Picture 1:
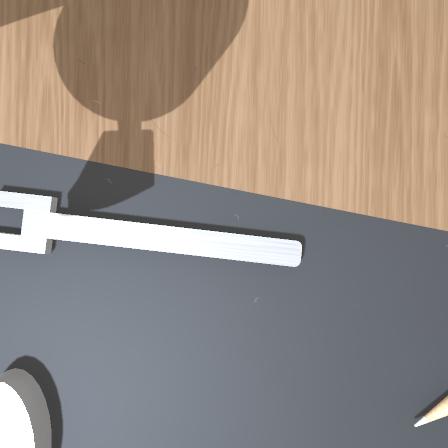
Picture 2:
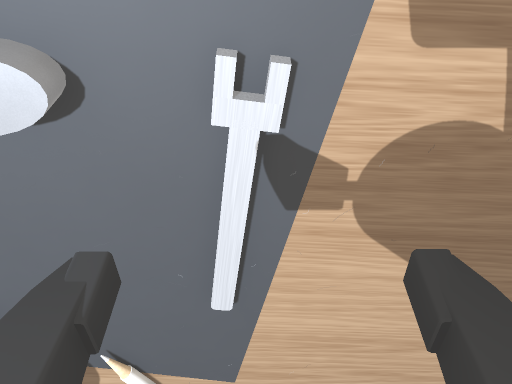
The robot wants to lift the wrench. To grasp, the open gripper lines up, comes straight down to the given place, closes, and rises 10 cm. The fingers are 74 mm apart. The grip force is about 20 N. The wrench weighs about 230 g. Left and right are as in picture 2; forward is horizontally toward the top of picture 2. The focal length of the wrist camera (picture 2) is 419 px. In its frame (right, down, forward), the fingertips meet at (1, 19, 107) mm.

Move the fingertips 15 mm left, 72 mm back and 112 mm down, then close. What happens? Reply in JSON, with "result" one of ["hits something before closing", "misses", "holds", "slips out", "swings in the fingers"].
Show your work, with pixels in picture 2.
Open fingertips: (168, 202) and (297, 201)
Their height above the table: 6 mm
Way in: clear.
The fingers overlap it by 3 mm from their tips.
Width at the pads: 16 mm
Once gripped, the pads press on it about 5° from head-on.
Weight: about 230 g
Center of mass: (235, 198), 2 mm horizontally from the middle of where it's gripped
The pads can hold that.
Answer: {"result": "holds"}

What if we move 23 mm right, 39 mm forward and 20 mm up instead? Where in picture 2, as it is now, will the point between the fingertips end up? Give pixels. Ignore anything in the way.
(409, 198)

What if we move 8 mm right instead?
(292, 266)

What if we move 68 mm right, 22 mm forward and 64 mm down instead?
(459, 82)

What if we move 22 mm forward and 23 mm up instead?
(263, 280)

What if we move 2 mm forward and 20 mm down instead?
(261, 210)

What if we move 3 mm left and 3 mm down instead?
(248, 257)
